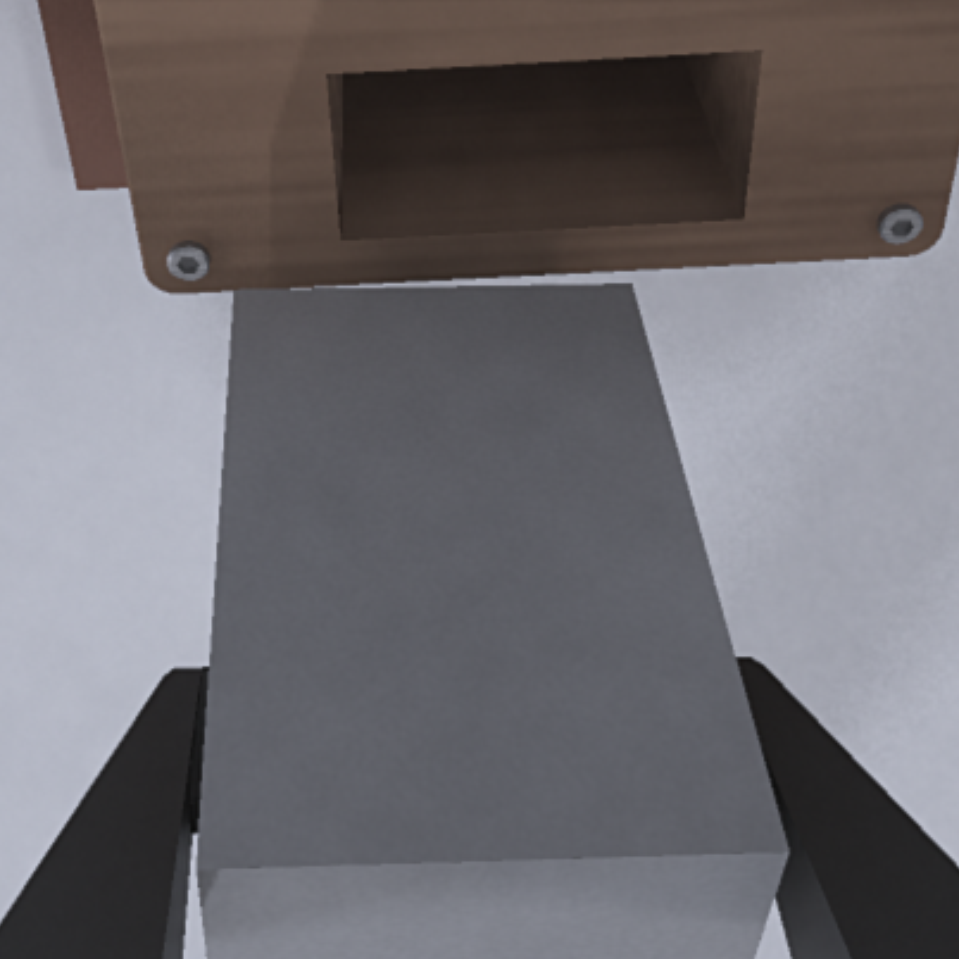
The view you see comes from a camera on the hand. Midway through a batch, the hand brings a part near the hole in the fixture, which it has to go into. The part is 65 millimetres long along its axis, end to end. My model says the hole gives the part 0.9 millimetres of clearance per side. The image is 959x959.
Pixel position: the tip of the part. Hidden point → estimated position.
(431, 354)
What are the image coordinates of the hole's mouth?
(542, 149)
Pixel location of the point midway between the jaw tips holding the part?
(463, 676)
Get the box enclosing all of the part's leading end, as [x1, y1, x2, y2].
[233, 283, 632, 420]
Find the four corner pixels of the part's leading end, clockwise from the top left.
(233, 289), (632, 283), (613, 413), (241, 420)
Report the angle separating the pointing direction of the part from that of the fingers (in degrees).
10
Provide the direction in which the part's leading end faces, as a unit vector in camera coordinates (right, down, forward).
[-0.04, -0.60, 0.80]
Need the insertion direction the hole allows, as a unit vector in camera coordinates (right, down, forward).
[-0.01, -0.58, 0.82]
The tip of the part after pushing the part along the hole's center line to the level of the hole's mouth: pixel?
(428, 312)
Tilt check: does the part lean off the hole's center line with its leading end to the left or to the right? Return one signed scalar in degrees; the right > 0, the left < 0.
-1
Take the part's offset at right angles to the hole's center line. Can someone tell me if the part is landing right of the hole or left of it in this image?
It's landing left of it.
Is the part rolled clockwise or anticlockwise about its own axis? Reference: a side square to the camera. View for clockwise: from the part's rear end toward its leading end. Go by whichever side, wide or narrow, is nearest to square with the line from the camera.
Clockwise
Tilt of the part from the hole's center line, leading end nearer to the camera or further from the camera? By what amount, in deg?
2° nearer
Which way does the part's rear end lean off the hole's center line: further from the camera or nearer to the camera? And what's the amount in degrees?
2° further
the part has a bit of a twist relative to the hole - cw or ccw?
cw
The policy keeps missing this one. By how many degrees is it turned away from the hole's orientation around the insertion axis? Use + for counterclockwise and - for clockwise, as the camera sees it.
-4°
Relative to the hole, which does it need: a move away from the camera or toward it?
toward
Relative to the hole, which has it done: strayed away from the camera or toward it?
away
